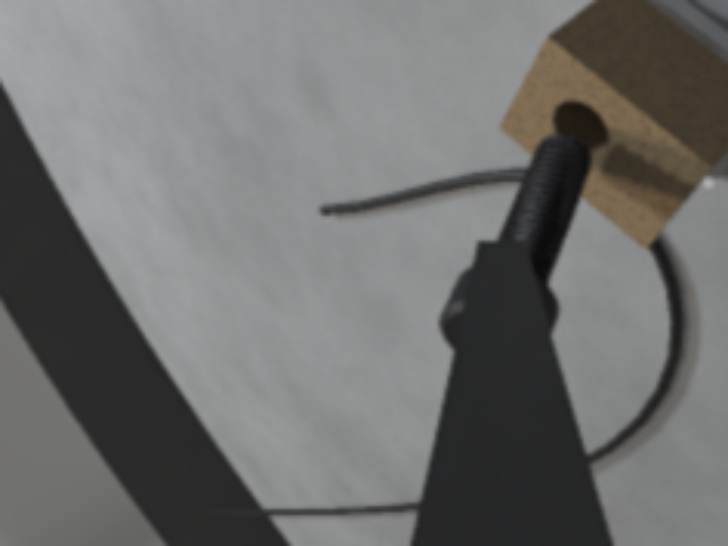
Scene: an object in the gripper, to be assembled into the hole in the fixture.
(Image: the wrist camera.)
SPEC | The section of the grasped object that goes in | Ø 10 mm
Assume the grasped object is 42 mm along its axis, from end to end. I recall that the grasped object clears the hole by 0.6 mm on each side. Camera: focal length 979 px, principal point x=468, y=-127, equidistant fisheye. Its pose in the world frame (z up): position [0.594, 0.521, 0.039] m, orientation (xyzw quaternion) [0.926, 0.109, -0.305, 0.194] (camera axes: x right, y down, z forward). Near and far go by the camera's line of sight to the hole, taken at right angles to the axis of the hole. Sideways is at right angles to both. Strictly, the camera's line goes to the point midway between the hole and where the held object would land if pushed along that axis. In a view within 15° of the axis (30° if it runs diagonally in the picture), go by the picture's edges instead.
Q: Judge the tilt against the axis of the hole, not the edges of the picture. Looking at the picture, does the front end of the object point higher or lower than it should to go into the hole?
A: higher
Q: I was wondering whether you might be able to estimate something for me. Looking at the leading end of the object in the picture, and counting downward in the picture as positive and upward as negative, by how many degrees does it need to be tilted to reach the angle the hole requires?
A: +17.5°
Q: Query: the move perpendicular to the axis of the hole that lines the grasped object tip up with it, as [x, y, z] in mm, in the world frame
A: [0.0, 3.0, 0.0]
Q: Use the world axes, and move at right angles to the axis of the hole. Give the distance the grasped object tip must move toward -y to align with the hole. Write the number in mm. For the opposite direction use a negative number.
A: -3.0
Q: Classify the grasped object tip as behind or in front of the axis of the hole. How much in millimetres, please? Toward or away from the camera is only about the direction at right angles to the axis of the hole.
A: Behind, 2.7 mm
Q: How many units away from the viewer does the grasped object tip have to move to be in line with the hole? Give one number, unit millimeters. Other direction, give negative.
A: -2.7
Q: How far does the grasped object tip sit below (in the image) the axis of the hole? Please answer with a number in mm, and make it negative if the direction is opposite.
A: 1.4
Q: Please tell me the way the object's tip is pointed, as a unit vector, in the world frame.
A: [-0.33, 0.02, -0.94]
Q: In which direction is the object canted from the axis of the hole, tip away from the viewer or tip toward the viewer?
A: Away
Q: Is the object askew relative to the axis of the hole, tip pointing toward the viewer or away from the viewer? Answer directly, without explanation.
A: Away
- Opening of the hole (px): x=580, y=129
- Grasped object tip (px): x=564, y=154
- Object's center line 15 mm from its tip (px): x=541, y=214
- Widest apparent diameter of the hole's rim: 66 px
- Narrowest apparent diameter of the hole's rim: 47 px
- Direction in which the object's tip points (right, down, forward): [0.32, -0.40, 0.86]
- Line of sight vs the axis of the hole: 45.4°
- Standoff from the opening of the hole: 4.1 mm
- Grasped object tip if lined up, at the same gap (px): x=567, y=141
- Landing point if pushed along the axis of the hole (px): x=577, y=142
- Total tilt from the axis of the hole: 19.1°
